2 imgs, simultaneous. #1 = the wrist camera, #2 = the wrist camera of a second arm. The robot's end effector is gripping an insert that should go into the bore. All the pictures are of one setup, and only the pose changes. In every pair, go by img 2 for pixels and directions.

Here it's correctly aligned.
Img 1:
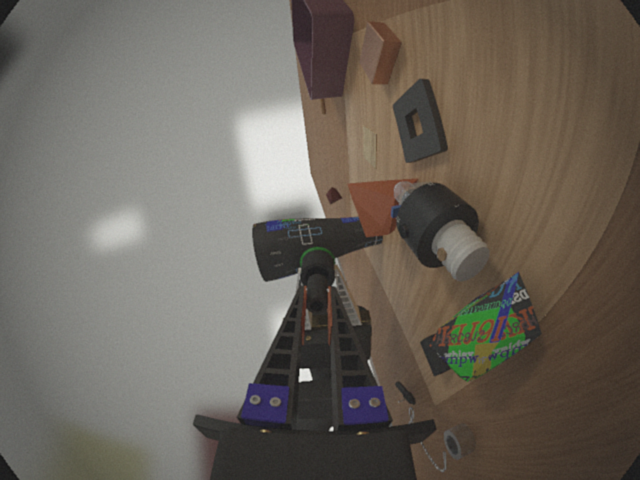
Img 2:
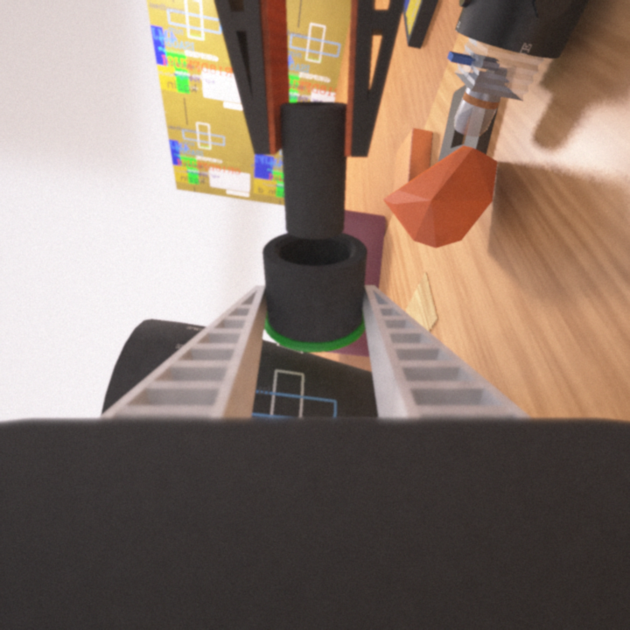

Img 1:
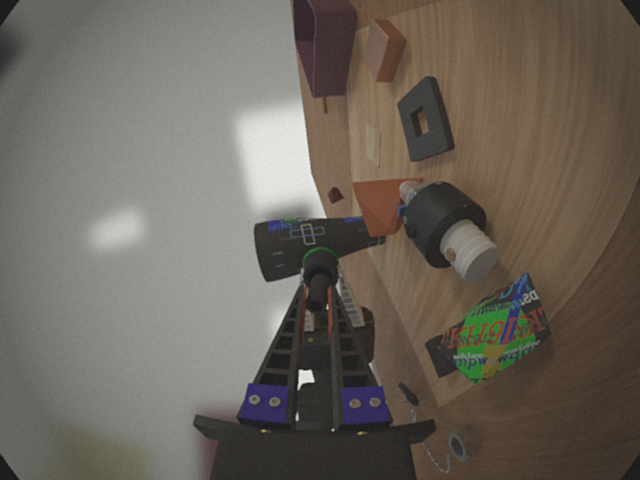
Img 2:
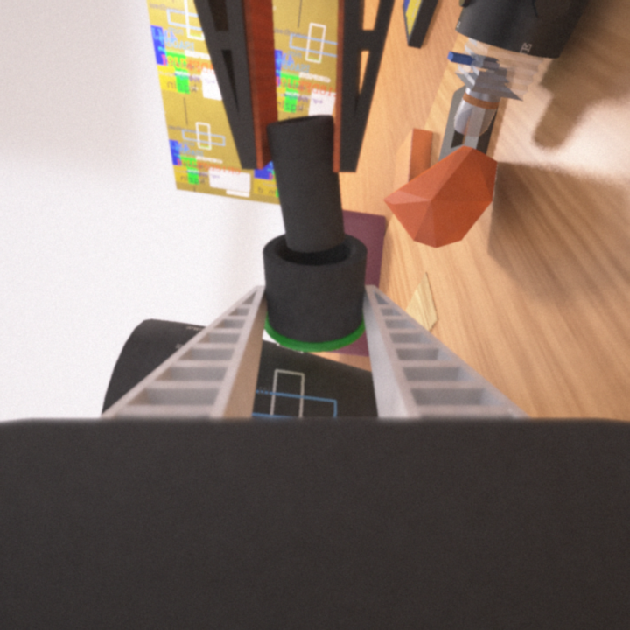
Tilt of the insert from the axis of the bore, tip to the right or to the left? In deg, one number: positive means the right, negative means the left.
7

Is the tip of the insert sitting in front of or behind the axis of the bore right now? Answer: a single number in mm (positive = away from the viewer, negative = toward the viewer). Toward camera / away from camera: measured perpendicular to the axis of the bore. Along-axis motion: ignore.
-1.3
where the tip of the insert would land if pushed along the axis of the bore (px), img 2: (315, 249)

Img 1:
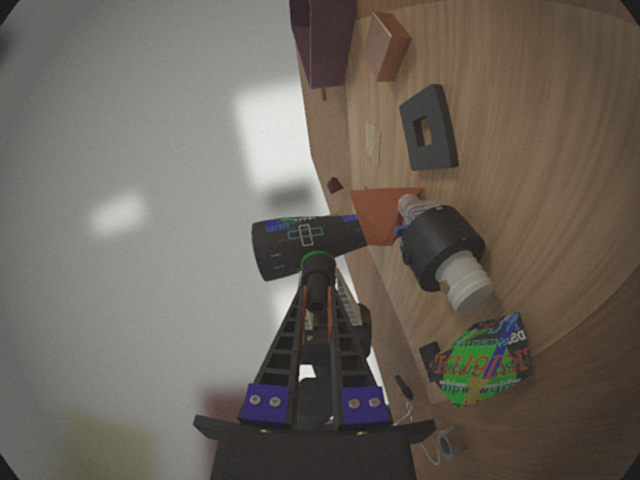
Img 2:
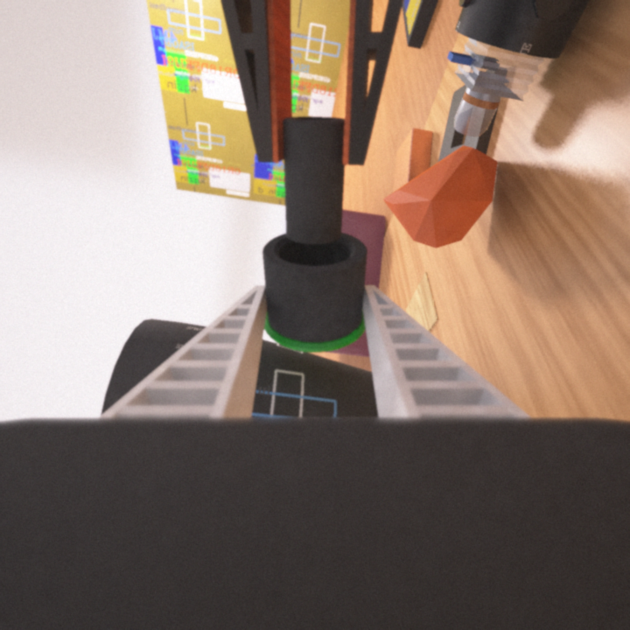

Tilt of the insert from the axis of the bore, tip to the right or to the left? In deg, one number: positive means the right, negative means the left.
-1

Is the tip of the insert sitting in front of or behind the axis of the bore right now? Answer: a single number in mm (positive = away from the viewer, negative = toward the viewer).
4.5
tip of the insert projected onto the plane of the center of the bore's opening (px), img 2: (313, 241)

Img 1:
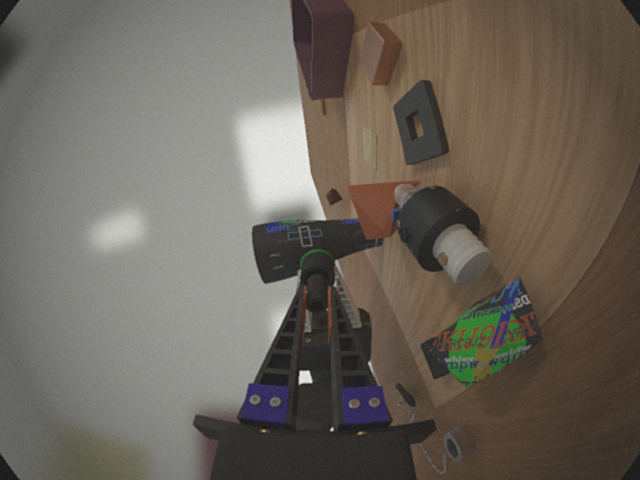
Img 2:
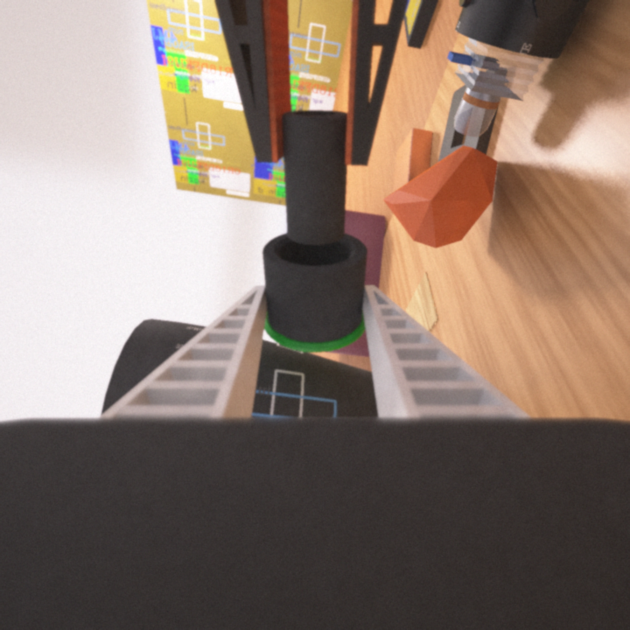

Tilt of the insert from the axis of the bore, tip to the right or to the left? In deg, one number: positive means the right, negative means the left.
0

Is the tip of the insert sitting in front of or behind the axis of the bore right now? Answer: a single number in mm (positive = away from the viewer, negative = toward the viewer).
1.1
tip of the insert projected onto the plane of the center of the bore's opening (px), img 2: (315, 246)
